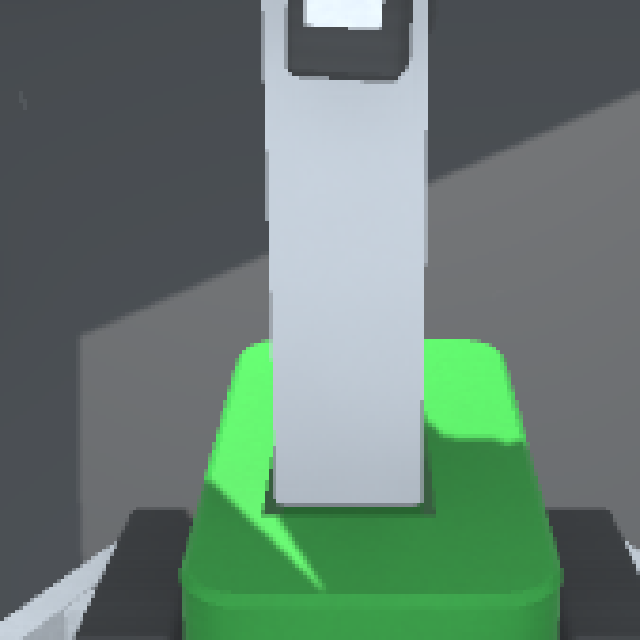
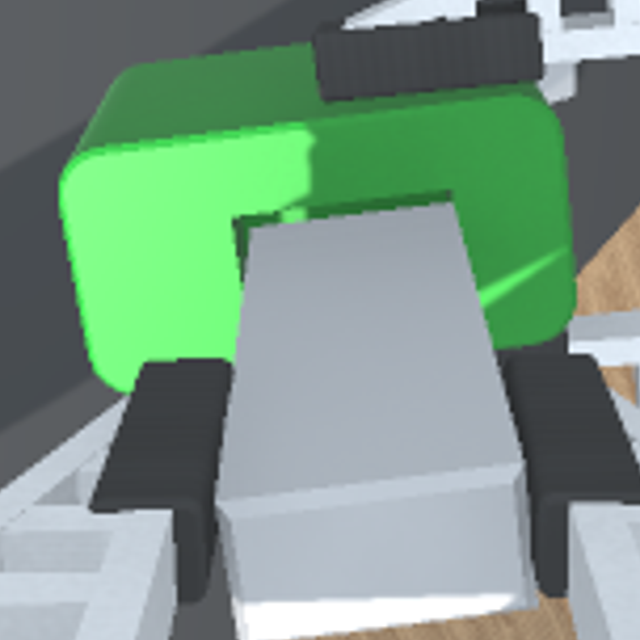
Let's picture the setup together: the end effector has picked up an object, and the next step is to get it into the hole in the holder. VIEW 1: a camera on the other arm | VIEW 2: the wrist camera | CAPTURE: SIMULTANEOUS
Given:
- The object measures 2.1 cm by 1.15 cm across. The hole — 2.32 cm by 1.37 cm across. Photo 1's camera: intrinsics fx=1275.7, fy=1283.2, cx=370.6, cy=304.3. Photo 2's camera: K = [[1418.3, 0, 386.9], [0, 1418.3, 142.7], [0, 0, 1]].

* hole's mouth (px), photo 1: (350, 451)
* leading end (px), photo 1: (350, 455)
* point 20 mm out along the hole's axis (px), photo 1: (349, 230)
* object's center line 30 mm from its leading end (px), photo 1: (348, 109)
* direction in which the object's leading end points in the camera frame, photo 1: [0.00, 0.95, 0.32]
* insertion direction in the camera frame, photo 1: [0.00, 0.95, 0.32]
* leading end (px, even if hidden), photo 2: (358, 263)
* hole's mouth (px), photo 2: (349, 263)
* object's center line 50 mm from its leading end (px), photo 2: (377, 520)
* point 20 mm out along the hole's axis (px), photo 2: (353, 344)
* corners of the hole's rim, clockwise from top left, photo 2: (230, 216), (451, 188), (464, 309), (249, 336)
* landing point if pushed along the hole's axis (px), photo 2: (358, 262)
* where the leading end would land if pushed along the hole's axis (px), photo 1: (350, 456)

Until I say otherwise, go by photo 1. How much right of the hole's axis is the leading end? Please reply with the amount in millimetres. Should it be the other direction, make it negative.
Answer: 0

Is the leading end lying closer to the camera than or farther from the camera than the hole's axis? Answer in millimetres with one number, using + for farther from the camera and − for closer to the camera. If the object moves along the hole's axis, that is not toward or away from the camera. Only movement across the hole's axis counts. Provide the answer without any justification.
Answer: -1

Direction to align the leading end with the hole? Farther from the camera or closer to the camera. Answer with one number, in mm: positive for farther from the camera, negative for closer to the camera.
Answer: +1

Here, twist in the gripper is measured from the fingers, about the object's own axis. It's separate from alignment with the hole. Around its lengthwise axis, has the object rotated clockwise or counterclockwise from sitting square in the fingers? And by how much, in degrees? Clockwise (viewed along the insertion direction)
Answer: counterclockwise, 6°
